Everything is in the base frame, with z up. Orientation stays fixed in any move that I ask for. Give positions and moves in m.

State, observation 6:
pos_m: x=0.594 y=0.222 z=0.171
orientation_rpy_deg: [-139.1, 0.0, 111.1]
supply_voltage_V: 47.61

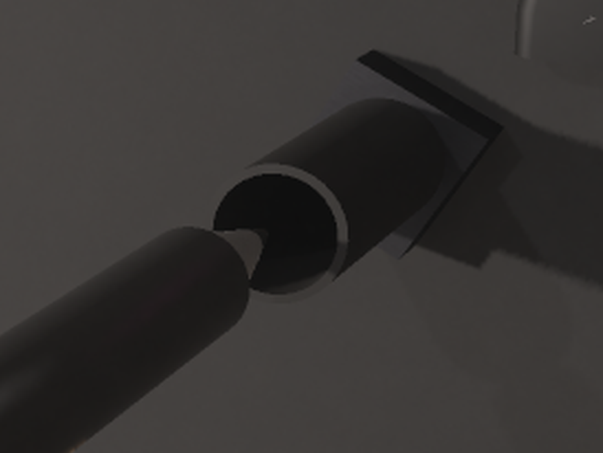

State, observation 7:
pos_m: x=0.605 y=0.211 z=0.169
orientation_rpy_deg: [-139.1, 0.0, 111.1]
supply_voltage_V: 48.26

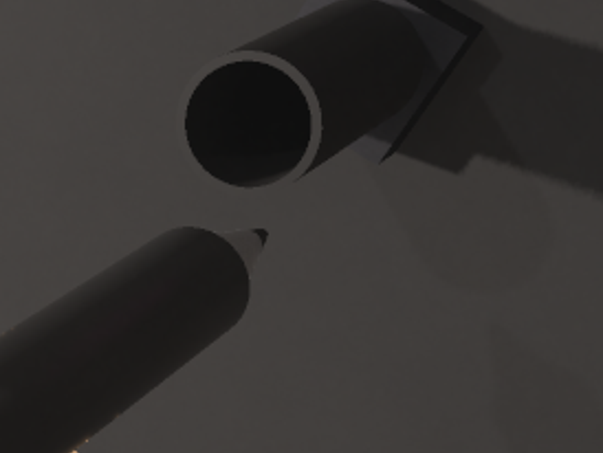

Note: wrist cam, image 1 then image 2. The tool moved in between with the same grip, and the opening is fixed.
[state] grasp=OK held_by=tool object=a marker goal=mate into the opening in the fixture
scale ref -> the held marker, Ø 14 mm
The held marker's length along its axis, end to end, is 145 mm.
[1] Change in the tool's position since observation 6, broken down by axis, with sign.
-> x=0.011 y=-0.011 z=-0.002
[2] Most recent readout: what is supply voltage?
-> 48.26 V
